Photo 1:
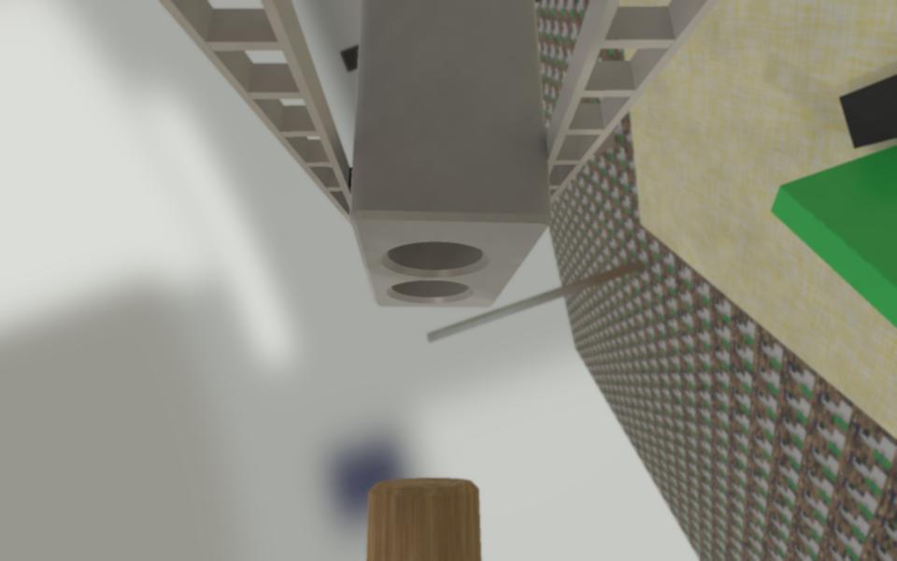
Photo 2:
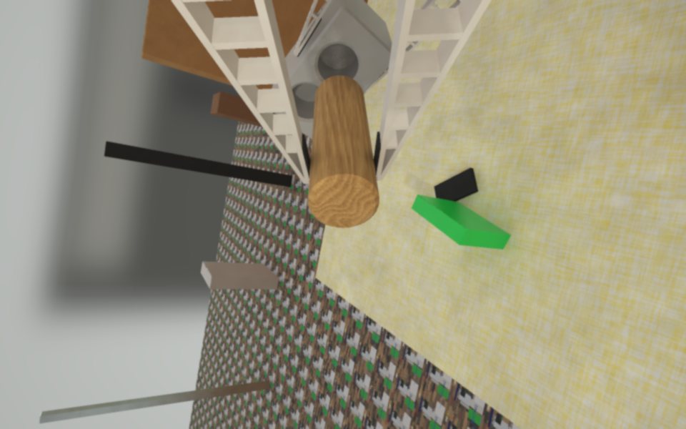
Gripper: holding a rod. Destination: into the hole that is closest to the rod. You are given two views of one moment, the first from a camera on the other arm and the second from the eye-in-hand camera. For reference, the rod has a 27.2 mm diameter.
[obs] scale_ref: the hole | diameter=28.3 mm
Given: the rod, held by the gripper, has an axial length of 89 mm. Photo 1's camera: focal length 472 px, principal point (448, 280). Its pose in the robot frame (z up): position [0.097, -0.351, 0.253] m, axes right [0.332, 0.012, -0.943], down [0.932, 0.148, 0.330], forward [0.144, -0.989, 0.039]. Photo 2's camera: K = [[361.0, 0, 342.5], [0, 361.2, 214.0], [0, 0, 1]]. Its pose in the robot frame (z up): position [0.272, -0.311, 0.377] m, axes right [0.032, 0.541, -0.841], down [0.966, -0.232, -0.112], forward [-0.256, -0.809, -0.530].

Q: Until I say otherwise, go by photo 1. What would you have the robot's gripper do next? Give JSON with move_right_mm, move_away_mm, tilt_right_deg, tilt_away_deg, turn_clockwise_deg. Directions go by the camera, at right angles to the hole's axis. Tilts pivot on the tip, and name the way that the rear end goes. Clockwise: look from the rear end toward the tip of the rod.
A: {"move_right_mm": 3.0, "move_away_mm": 5.2, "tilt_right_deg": 0, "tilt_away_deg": 1, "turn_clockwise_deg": 0}
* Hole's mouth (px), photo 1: (435, 261)
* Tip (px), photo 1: (424, 482)
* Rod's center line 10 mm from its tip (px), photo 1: (424, 526)
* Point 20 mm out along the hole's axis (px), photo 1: (435, 328)
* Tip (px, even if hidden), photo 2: (339, 98)
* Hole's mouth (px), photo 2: (338, 66)
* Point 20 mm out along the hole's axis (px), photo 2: (338, 78)
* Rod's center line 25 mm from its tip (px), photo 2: (340, 120)
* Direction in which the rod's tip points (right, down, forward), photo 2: [-0.03, -0.69, 0.73]
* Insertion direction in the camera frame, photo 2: [-0.01, -0.69, 0.72]
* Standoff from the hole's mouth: 59.6 mm
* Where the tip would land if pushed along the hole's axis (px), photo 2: (339, 57)
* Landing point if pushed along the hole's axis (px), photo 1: (425, 255)
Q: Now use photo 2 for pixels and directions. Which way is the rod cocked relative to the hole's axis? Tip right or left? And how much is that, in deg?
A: 0.9 deg left
